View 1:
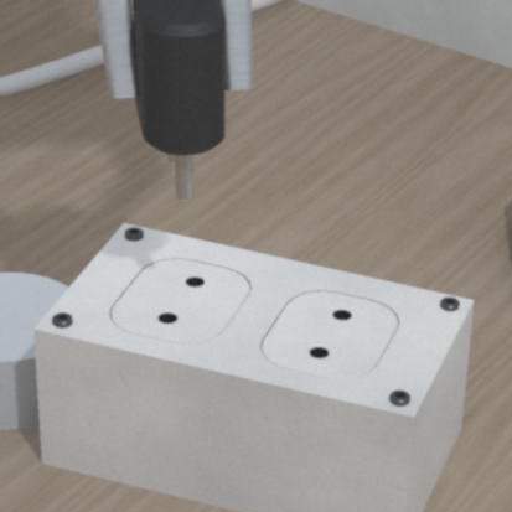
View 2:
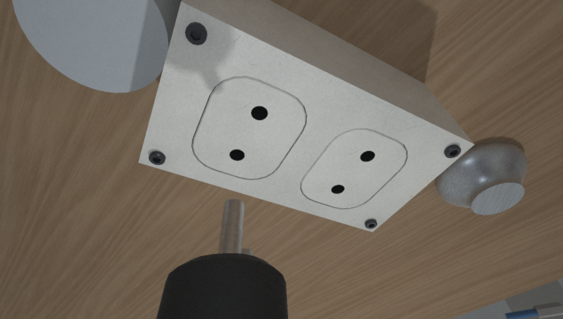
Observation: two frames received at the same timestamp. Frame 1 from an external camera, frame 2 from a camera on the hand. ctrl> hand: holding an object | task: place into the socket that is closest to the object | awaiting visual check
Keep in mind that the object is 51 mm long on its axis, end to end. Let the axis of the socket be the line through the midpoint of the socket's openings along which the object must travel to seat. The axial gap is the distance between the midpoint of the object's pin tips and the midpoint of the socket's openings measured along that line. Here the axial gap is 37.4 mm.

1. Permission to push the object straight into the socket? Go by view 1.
No. Roll the object 29 degrees clockwise, as seen from its rear end. Then push it straight in.

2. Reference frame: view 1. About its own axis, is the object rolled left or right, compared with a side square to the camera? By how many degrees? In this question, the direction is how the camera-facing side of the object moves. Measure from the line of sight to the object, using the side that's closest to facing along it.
7 degrees right

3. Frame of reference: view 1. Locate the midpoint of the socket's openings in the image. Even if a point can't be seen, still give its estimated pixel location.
x=181, y=299

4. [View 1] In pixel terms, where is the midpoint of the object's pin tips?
x=179, y=178

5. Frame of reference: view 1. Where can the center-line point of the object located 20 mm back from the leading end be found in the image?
x=179, y=109

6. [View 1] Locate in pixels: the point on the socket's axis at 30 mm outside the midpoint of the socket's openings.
x=180, y=203

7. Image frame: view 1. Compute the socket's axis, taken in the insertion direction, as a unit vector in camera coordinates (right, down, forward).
[-0.09, 0.81, 0.58]

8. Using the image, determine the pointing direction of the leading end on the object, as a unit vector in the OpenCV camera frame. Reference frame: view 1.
[-0.09, 0.81, 0.58]

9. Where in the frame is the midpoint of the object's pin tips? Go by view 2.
x=240, y=229

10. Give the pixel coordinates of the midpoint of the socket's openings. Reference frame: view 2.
x=247, y=135

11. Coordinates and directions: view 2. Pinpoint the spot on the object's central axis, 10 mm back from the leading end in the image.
x=237, y=269

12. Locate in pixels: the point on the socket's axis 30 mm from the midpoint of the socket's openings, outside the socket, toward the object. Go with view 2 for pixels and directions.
x=242, y=206

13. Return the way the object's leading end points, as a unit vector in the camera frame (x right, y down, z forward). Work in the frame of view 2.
[-0.04, -0.66, 0.75]

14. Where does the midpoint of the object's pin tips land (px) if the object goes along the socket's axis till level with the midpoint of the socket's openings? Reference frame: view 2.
x=247, y=134

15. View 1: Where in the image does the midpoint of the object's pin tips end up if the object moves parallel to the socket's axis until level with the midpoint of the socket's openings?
x=180, y=299
